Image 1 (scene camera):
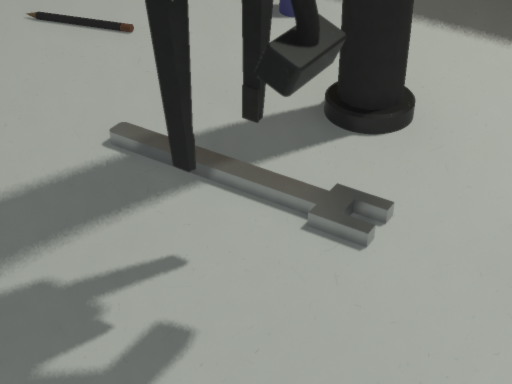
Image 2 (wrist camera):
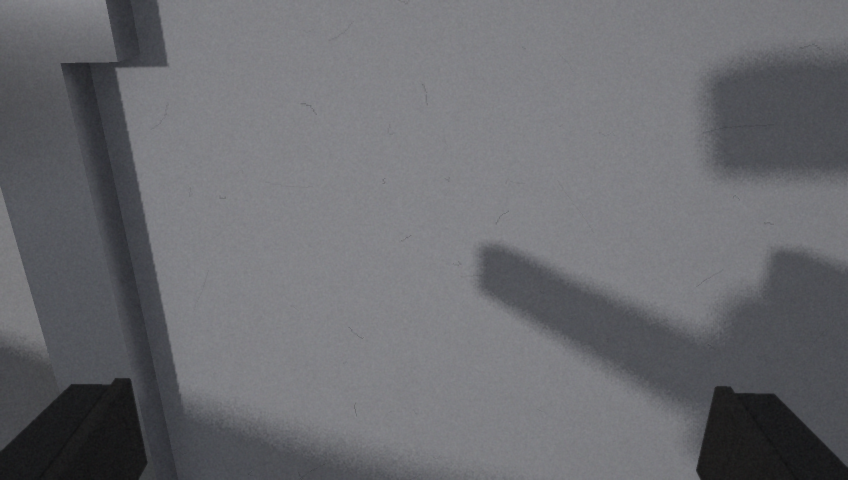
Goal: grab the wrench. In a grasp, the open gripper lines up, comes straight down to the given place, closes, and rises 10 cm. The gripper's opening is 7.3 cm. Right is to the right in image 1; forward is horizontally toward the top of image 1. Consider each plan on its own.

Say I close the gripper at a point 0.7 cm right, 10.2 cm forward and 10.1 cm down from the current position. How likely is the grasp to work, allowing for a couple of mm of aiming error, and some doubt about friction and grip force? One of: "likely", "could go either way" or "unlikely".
likely

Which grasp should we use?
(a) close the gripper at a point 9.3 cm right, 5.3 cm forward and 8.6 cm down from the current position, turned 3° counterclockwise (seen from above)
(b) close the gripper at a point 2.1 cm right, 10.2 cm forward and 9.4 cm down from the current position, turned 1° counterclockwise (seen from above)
(b)

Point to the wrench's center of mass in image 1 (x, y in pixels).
(249, 178)

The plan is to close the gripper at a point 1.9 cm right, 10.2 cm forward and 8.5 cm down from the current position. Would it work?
No

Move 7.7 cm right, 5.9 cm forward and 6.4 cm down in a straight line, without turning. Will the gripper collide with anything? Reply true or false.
false

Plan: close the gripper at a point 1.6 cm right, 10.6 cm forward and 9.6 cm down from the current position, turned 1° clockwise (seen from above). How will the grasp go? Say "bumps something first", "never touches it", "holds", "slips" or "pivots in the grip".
holds
